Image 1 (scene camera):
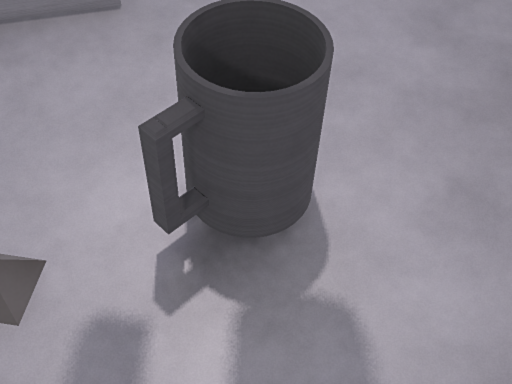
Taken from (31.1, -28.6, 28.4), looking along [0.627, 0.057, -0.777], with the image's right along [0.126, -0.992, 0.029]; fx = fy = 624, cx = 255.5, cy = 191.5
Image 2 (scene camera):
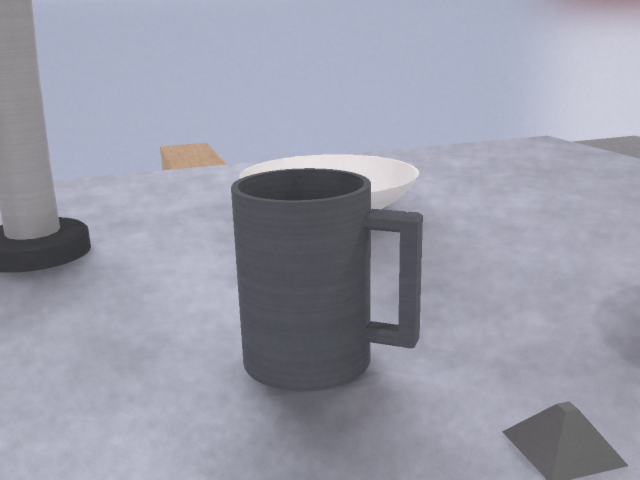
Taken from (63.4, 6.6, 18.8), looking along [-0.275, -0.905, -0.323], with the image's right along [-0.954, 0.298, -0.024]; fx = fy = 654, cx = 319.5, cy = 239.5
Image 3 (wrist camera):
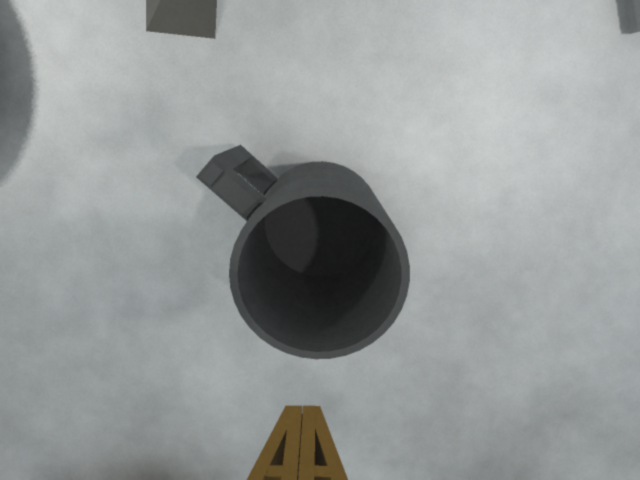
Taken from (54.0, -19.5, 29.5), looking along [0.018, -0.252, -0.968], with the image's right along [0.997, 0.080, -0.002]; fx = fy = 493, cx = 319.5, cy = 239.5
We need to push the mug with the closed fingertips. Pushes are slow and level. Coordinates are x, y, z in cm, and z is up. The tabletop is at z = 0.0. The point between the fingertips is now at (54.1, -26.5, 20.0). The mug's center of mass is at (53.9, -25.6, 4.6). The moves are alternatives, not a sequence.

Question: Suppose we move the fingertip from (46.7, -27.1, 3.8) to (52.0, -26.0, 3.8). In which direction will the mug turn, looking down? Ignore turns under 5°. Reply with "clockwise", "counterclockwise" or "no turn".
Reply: no turn

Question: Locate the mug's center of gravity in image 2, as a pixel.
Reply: (315, 286)

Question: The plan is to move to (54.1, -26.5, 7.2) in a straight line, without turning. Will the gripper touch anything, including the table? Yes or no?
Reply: No

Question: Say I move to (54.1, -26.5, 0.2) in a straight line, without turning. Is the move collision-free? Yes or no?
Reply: No

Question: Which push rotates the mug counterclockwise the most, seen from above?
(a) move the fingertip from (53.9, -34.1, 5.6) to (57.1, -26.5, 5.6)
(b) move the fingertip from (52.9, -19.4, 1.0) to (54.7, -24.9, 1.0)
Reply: (a)
